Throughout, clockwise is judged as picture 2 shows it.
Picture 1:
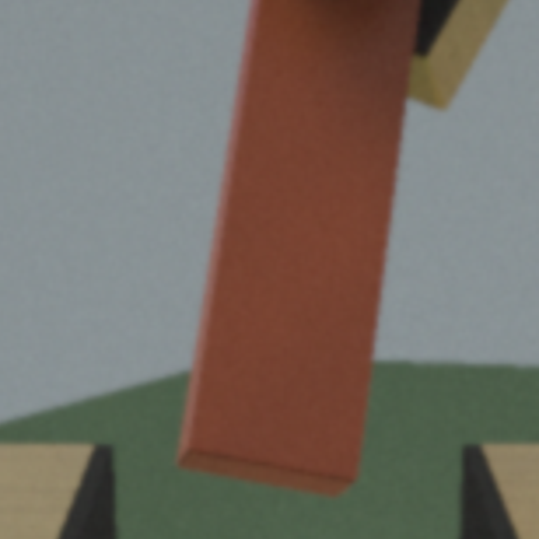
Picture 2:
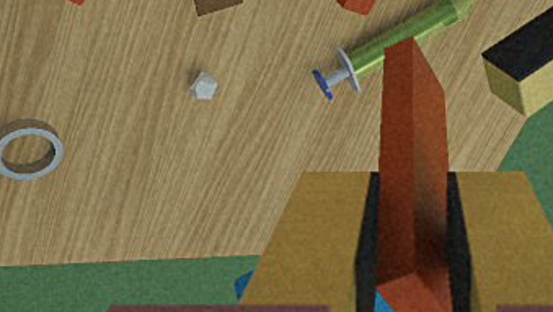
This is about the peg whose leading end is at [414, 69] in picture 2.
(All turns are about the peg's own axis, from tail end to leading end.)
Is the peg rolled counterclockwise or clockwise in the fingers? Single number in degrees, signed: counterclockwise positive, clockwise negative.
+27.2
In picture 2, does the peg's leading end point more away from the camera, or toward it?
Away
